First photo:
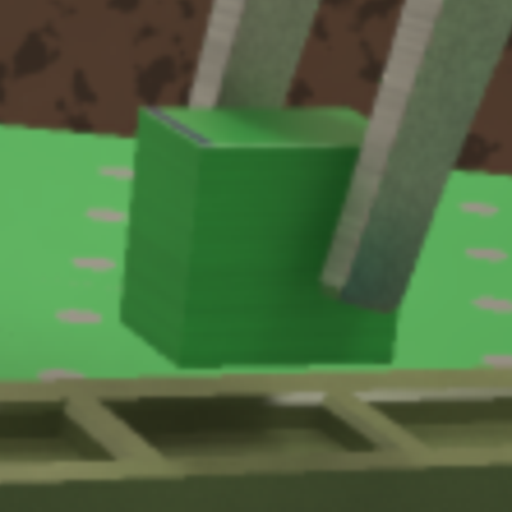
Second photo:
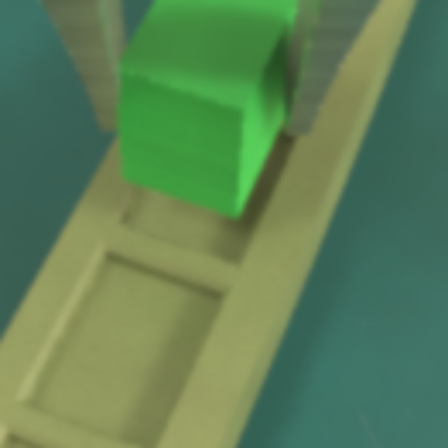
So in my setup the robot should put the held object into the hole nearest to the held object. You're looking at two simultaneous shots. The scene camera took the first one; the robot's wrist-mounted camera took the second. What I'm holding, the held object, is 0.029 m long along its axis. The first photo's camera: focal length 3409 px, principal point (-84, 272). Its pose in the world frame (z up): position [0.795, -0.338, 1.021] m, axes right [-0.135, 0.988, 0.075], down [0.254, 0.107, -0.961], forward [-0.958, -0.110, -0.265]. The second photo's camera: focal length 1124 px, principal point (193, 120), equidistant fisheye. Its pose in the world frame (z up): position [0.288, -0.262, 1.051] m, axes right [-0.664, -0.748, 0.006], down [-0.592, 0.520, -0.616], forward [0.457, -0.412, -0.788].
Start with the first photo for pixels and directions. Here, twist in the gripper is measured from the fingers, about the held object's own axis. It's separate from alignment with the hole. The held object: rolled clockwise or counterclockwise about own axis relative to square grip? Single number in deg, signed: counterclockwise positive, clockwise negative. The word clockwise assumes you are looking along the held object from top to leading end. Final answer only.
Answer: -21
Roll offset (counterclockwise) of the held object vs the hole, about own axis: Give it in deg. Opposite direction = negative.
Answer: 0
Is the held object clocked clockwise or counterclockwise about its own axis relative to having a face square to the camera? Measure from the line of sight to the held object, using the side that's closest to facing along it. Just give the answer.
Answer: counterclockwise
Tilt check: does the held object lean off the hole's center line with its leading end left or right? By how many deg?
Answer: 0°
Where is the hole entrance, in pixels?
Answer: (248, 424)
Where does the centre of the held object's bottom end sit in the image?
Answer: (254, 342)
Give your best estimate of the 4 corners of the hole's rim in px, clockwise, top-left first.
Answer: (106, 401), (321, 395), (393, 447), (169, 455)
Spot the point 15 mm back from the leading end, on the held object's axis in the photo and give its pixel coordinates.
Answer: (266, 230)
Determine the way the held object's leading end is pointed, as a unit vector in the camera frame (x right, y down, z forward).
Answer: [-0.08, 0.96, 0.26]
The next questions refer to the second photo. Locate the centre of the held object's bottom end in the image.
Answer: (212, 133)
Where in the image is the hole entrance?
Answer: (210, 171)
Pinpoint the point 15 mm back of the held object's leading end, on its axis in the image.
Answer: (214, 77)
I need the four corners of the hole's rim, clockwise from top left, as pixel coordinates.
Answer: (187, 92), (296, 127), (235, 260), (119, 219)
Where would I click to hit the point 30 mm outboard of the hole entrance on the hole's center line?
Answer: (213, 62)
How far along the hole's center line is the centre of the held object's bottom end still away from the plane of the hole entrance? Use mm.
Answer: 11.0 mm
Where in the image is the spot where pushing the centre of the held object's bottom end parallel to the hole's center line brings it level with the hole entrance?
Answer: (211, 170)
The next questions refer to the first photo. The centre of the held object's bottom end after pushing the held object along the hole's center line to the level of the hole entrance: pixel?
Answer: (245, 424)
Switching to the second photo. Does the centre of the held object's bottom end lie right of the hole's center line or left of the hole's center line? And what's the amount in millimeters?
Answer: 0.1 mm right
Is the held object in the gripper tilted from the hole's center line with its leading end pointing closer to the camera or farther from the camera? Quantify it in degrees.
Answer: 0°
